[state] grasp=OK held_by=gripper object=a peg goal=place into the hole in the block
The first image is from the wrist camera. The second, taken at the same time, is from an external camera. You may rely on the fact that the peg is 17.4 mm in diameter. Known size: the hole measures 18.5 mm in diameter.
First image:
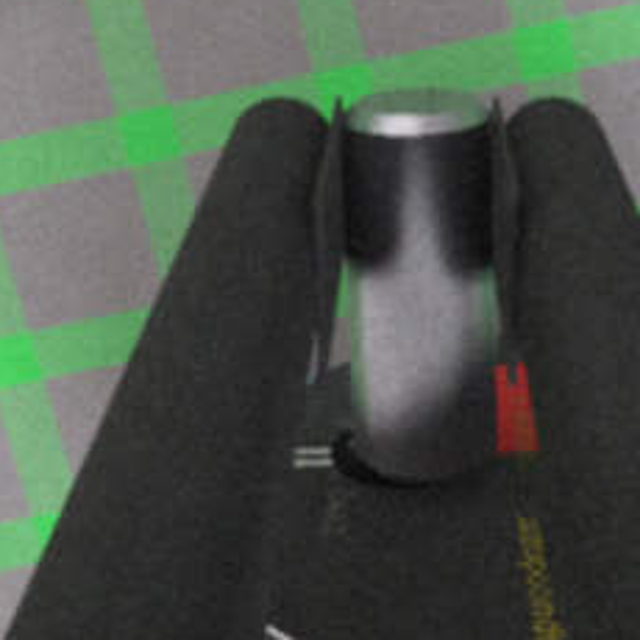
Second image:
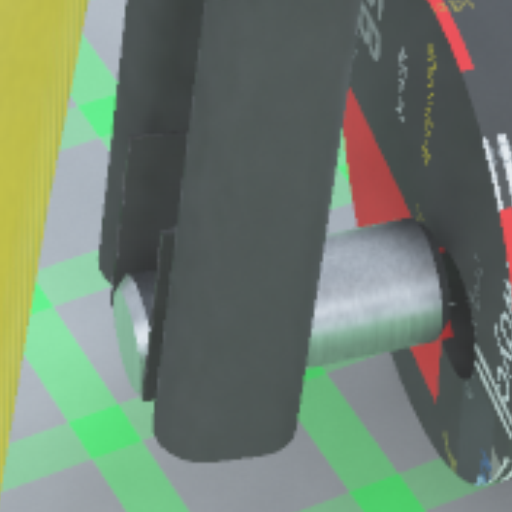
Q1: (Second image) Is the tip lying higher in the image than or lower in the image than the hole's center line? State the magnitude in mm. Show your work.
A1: Tip at (433, 276), hole at (452, 314)
Gap along the axis ≈ 2.1 mm
Pushed straight in, it lands at (447, 274)
Its miss has a component of 40.2 px up in the image
Scale that way ≈ 7.32 px/mm
Offset = 40.2 / 7.32 = 5.5 mm
Answer: Higher, 5.5 mm
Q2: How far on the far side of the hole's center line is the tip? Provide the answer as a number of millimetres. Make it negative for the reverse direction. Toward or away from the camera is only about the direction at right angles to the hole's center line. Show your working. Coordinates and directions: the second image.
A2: The second image: tip at (433, 276), hole at (452, 314)
The first image: tip at (426, 452), hole at (403, 448)
Let g be the gap along the axis, d the offset away from the second image's camera, and s the offset downward in the second image
s ≈ -5.5 mm
In the second image it looks 1.5 mm out along the axis: 0.96 g + 0.27 d = 1.5
In the first image it looks 2.8 mm across the axis (right is positive): 0.71 d - 0.71 s = 2.8
Solving: g = 2.0 mm, d = -1.6 mm
Answer: -1.6
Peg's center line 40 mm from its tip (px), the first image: (415, 129)
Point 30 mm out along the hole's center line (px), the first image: (392, 218)
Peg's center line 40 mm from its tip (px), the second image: (151, 335)
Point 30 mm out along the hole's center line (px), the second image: (243, 358)
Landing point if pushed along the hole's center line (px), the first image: (427, 468)
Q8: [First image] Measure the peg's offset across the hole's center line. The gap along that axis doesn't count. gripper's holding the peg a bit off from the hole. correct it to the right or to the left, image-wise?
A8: to the left
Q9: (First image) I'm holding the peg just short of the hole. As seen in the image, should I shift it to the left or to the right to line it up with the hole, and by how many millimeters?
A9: To the left, 2.8 mm
